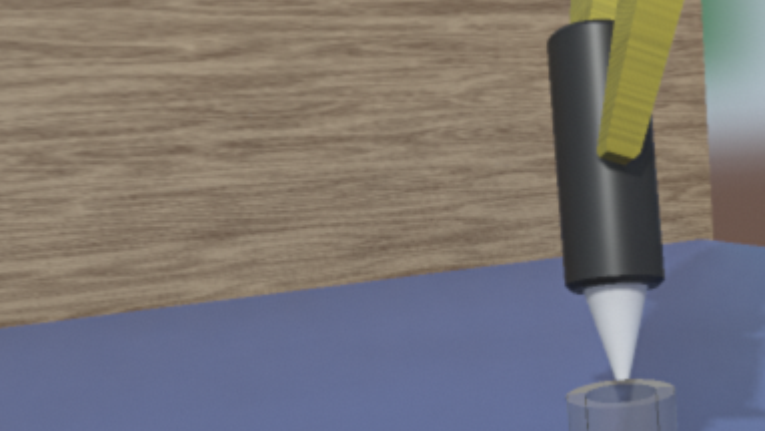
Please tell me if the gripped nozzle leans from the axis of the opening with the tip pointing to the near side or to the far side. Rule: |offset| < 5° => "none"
near side
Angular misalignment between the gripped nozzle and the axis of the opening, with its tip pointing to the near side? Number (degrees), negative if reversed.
17
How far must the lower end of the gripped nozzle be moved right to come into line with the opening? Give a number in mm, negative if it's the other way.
-0.5
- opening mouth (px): (620, 392)
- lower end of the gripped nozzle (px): (622, 379)
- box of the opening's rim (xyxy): [584, 383, 656, 402]
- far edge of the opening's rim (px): (620, 384)
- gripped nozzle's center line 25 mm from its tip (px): (611, 233)
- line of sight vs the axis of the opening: 75°
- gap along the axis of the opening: 2.3 mm
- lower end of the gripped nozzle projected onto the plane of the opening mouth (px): (623, 393)
